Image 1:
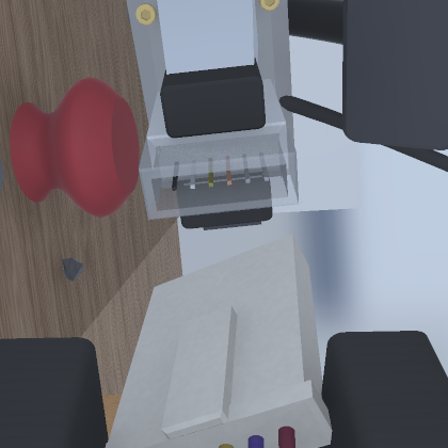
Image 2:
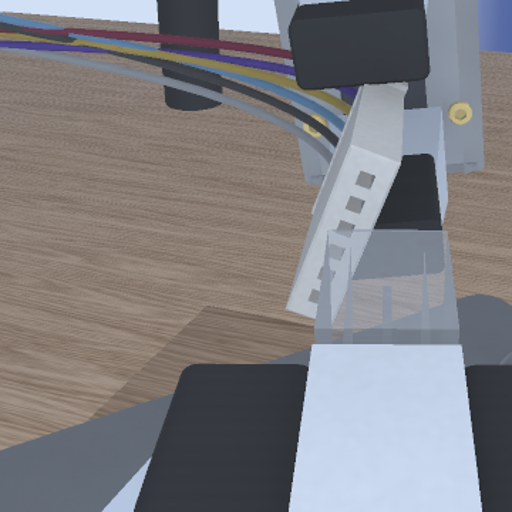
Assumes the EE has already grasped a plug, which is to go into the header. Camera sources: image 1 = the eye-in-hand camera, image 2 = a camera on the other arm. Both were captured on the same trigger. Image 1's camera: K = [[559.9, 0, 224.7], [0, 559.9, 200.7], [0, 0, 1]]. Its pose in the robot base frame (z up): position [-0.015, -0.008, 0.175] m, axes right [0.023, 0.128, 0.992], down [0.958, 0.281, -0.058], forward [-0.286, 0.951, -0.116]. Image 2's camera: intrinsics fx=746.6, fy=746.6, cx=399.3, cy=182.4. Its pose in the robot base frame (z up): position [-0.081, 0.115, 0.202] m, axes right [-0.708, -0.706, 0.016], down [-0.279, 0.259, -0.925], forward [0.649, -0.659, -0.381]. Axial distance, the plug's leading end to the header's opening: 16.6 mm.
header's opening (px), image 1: x=220, y=188
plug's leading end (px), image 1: x=229, y=275
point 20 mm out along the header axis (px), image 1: x=224, y=259
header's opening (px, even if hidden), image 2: x=386, y=349
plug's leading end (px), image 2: x=340, y=240
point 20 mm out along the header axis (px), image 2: x=387, y=227
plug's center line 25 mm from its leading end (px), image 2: x=357, y=156
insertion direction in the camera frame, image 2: [0.01, 0.47, -0.88]
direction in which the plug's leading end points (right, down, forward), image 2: [-0.02, 0.39, -0.92]
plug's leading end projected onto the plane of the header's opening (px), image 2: x=328, y=345
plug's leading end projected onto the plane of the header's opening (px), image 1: x=226, y=214
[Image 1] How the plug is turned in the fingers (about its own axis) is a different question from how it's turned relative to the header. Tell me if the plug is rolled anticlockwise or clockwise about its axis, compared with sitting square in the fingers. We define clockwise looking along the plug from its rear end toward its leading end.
anticlockwise
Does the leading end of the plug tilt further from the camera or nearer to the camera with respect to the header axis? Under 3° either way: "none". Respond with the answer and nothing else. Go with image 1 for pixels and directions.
none
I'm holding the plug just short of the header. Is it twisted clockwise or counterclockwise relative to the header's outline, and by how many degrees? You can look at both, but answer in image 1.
Counterclockwise, 21 degrees.
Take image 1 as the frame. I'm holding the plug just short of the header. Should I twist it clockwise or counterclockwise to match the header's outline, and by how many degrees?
Clockwise, 21 degrees.
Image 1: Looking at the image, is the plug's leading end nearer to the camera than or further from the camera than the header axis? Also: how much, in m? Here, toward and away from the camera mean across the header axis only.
further, 0.005 m
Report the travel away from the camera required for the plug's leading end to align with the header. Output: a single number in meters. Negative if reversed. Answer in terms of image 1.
-0.005
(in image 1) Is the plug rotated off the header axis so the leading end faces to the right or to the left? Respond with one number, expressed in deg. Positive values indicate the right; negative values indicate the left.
5
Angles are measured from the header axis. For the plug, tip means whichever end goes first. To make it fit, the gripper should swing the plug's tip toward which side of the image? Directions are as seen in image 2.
Right
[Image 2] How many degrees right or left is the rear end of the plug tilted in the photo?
2° right.
